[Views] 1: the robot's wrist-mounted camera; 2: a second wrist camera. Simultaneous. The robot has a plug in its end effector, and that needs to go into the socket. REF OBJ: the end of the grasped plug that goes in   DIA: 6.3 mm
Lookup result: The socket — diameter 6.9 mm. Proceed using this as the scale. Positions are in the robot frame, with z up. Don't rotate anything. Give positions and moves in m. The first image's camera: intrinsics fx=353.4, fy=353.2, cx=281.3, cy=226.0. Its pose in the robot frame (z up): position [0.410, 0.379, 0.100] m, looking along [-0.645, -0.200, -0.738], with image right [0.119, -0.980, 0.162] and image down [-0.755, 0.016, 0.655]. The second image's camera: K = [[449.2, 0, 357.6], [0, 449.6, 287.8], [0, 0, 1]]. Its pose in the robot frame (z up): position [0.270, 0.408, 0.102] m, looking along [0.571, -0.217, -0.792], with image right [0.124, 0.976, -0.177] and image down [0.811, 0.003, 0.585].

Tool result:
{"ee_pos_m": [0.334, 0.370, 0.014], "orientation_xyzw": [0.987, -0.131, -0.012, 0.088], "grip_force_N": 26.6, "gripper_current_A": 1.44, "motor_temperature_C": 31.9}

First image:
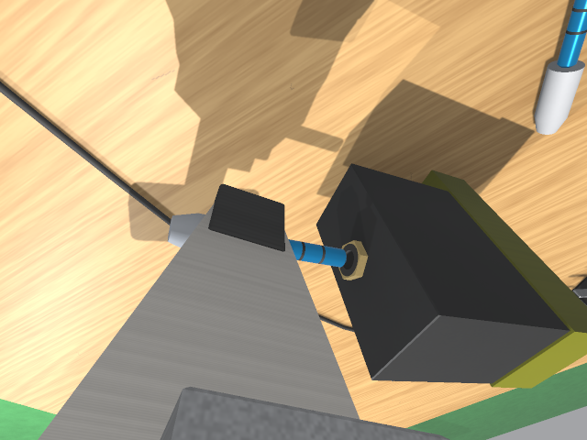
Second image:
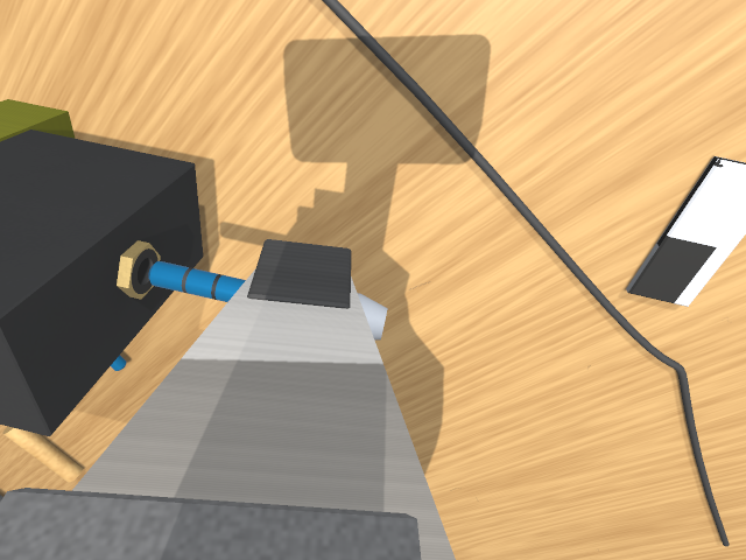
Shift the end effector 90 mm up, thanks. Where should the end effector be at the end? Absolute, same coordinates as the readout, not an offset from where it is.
[0.334, 0.370, 0.104]

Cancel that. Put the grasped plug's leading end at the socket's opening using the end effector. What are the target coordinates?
[0.333, 0.368, 0.014]
